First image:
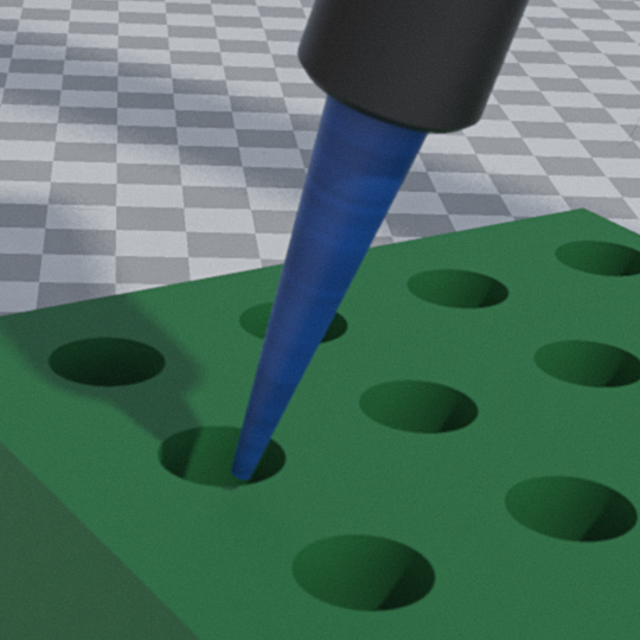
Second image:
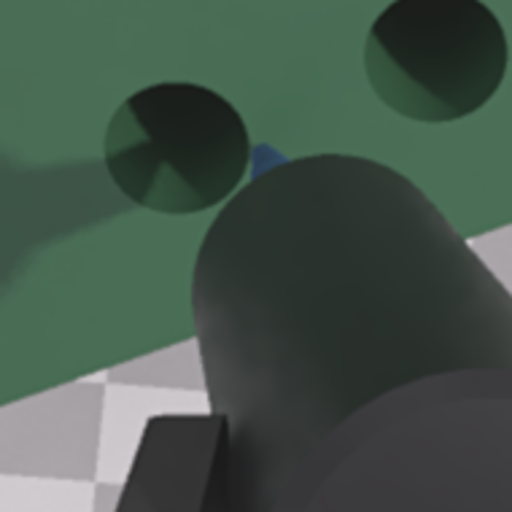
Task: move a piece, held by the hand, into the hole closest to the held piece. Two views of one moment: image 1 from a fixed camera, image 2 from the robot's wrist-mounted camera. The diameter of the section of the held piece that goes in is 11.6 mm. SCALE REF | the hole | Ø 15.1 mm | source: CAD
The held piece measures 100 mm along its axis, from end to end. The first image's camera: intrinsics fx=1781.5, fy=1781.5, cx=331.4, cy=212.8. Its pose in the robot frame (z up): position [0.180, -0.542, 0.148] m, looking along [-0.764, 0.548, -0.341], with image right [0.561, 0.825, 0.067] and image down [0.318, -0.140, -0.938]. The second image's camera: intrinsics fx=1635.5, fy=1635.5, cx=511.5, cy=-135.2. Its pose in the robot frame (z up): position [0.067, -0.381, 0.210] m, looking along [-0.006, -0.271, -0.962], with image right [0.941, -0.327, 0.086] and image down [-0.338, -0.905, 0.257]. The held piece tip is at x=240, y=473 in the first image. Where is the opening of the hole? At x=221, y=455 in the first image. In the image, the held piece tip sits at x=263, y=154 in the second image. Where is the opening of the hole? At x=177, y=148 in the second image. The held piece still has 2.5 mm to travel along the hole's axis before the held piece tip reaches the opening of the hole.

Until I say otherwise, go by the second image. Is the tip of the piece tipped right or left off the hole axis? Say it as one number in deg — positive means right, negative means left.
-6
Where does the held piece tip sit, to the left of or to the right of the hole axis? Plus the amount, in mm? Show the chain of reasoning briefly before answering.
Tip at x=263, y=154, hole at x=177, y=148
Gap along the axis ≈ 2.5 mm
Pushed straight in, it lands at x=264, y=144
Its miss has a component of 84.8 px right
Scale that way ≈ 9.63 px/mm
Offset = 84.8 / 9.63 = 8.8 mm
Final answer: Right, 8.8 mm
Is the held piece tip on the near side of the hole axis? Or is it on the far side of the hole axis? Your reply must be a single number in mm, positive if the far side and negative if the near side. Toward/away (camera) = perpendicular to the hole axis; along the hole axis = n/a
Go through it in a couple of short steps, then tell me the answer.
The second image: tip at x=263, y=154, hole at x=177, y=148
The first image: tip at x=240, y=473, hole at x=221, y=455
Let g be the gap along the axis, d the offset away from the second image's camera, and s the offset to the right in the second image
s ≈ 8.8 mm
In the second image it looks -1.4 mm out along the axis: 0.43 g + 0.9 d - 0.05 s = -1.4
In the first image it looks -1.9 mm out along the axis: 0.88 g - 0.47 s = -1.9
Solving: g = 2.5 mm, d = -2.3 mm
Final answer: -2.3
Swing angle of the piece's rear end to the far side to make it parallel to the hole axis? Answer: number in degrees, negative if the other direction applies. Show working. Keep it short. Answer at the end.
Tip at x=263, y=154
50 mm back along its center line: x=326, y=287
If it were straight, that would be at x=222, y=442
The difference has a component of 154.5 px to the near side
At about 12.08 px/mm, that's 154.5 / 12.08 = 12.8 mm
Its rear end leans asin(12.8 / 50) = 15° that way, so its tip points to the far side
Final answer: 15
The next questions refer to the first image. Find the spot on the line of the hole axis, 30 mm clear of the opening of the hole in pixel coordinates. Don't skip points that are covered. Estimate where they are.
x=234, y=214
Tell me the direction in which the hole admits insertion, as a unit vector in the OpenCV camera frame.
[-0.07, 0.94, 0.34]
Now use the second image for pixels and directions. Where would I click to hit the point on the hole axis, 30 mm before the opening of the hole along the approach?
x=138, y=294
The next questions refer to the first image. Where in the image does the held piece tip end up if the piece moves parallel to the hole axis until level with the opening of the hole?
x=239, y=493
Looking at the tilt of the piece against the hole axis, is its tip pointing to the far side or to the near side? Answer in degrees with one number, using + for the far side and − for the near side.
6
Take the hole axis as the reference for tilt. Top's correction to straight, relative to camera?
6° away from the camera.
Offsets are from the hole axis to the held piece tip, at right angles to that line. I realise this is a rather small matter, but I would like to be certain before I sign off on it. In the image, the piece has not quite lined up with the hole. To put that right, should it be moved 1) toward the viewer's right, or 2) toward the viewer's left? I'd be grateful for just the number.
2
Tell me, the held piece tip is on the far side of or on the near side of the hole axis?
Near side
